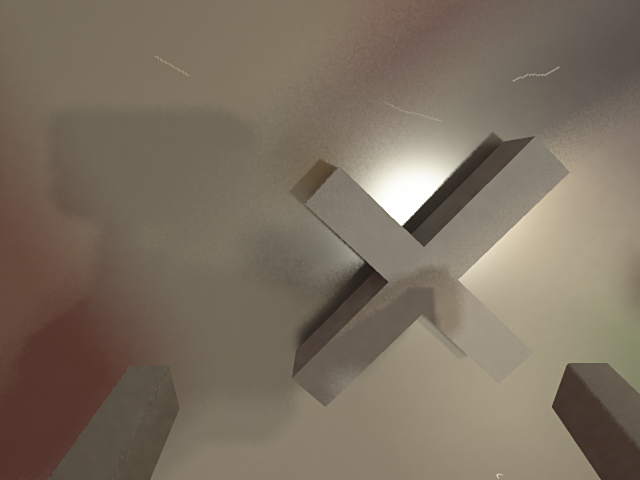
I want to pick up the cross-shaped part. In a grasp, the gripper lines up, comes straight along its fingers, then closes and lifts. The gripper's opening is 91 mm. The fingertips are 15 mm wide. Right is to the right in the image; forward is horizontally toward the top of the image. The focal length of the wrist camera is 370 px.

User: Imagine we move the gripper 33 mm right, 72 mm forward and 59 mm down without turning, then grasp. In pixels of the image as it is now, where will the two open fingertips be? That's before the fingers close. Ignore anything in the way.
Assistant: (316, 111) and (570, 109)

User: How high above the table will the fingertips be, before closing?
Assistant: 26 mm

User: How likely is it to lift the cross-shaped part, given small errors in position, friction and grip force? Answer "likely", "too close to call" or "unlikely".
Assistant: unlikely

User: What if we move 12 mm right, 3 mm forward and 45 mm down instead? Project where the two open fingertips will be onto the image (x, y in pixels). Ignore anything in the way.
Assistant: (257, 308) and (514, 306)

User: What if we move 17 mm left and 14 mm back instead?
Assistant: (108, 440) and (480, 438)

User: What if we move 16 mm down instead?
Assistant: (197, 355) and (522, 353)

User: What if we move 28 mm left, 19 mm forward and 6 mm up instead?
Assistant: (23, 321) and (453, 318)
